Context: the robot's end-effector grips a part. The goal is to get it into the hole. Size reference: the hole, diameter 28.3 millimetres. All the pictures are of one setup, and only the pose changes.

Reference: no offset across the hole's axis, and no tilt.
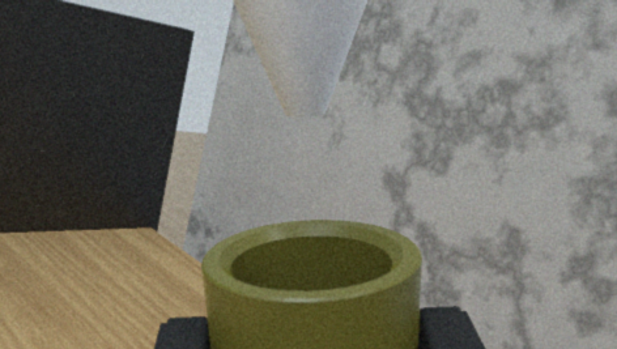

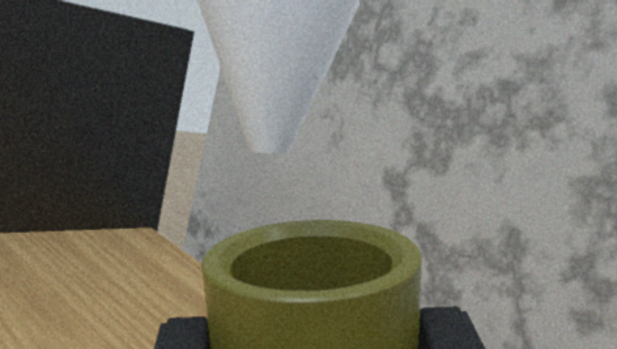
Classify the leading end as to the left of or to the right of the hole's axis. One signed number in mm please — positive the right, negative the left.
-6.1
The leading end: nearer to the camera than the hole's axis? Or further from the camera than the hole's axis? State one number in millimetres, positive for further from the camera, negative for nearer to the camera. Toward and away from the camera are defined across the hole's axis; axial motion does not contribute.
0.8
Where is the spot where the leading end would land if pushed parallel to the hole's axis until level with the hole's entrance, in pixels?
(275, 253)
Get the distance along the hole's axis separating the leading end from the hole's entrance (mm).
17.8 mm

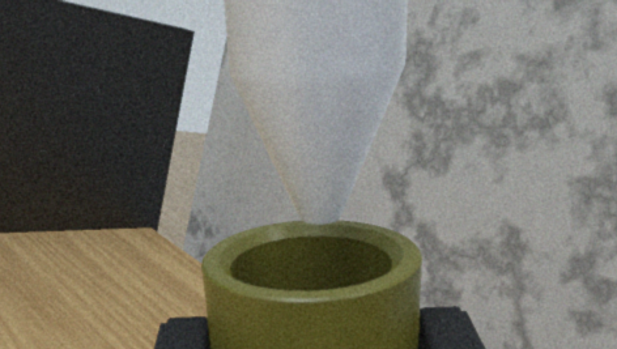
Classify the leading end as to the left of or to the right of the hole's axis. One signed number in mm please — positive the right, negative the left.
1.9
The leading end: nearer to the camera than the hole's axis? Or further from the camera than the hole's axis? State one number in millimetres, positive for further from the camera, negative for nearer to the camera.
-6.4
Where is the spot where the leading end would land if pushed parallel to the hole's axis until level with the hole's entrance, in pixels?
(321, 266)
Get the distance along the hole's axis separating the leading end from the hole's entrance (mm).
8.4 mm

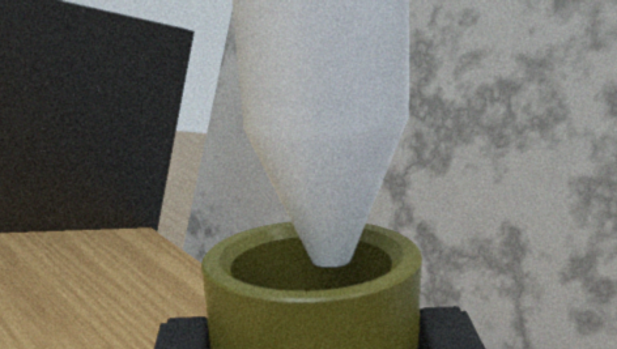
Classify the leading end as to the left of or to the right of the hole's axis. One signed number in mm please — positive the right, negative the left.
3.6
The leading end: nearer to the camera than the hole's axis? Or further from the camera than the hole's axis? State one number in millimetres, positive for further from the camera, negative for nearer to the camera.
-4.4
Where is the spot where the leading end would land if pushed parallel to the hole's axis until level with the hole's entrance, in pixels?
(331, 262)
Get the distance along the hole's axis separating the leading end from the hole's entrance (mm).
0.3 mm

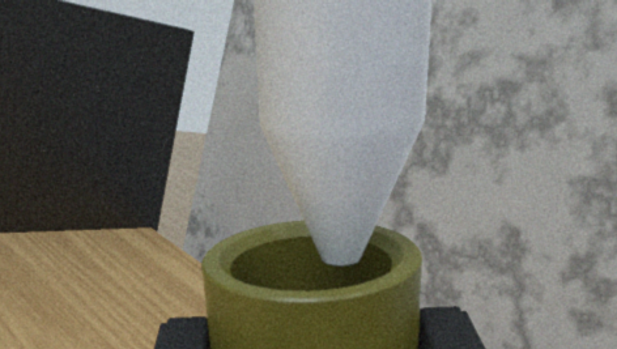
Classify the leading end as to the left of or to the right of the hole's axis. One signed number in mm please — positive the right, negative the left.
5.2
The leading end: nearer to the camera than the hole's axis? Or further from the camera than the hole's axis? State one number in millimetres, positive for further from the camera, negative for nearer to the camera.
-3.4
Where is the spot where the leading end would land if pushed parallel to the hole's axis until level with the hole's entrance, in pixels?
(340, 259)
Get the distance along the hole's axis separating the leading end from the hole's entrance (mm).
0.2 mm

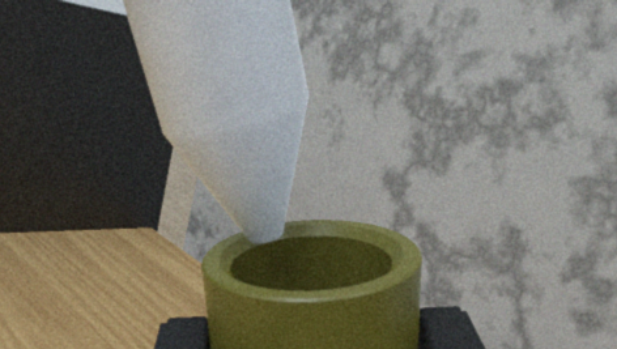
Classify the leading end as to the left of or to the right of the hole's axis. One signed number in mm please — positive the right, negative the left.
-7.7
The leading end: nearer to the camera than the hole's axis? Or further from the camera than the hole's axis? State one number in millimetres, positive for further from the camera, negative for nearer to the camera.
6.2
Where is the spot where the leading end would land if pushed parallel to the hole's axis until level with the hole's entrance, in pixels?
(266, 243)
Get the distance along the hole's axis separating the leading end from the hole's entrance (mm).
1.4 mm

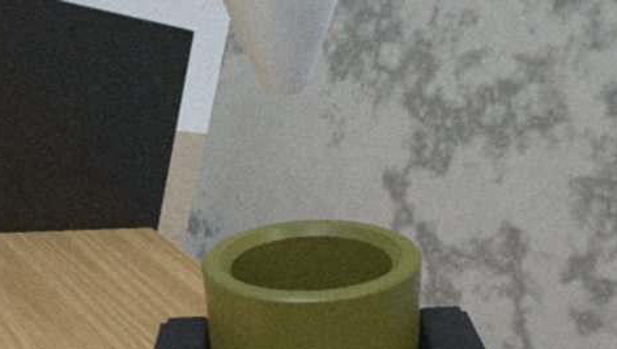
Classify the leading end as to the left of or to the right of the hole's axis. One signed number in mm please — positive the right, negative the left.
-3.0
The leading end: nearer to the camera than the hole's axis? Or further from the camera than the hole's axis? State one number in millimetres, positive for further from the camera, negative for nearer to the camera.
1.1
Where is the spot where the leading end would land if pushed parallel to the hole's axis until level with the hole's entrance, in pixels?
(292, 251)
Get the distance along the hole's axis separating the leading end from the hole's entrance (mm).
26.8 mm
